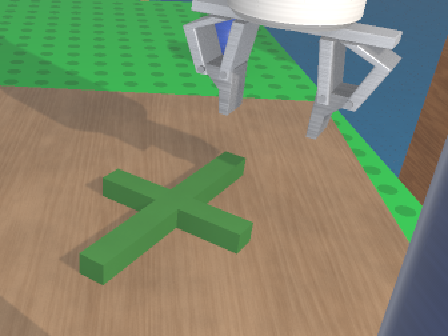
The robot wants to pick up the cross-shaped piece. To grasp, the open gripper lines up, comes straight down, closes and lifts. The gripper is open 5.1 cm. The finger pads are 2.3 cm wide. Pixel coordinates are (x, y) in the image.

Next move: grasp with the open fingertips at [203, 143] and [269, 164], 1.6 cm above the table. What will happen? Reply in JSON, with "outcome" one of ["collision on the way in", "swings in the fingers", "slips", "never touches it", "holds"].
{"outcome": "never touches it"}
